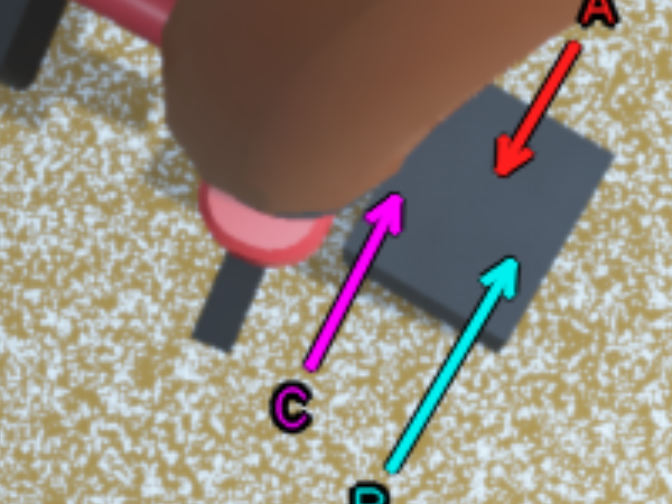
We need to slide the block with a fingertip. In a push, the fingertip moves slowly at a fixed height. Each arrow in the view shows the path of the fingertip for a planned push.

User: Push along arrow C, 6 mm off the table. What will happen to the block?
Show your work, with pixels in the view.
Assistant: The push goes from [310, 365] to [395, 199].
In the view, it goes mostly up.
The center of mass is at [475, 211]. Projected to the push's height, it's at [472, 220].
The push's line passes left of the center of mass.
Pushing up, left of the center of mass, turns it clockwise.
Answer: It slides, and turns clockwise by about 30° (seen from above).
